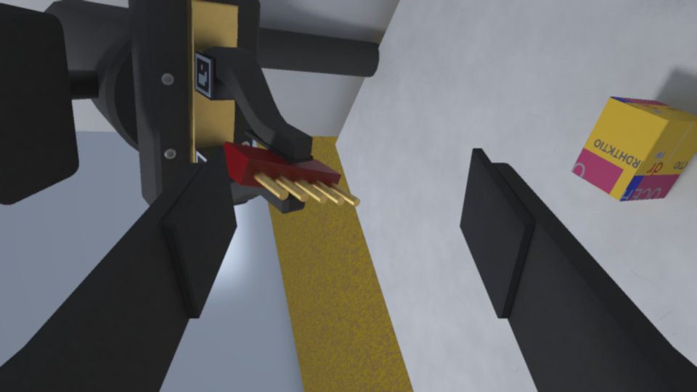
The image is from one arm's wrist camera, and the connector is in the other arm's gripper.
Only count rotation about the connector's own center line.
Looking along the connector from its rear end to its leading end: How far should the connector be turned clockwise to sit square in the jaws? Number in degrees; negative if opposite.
16

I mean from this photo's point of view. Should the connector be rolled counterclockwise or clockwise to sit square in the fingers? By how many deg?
16 degrees counterclockwise

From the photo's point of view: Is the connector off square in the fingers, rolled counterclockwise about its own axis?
No

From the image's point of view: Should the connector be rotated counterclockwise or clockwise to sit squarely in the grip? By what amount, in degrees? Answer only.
16 degrees counterclockwise
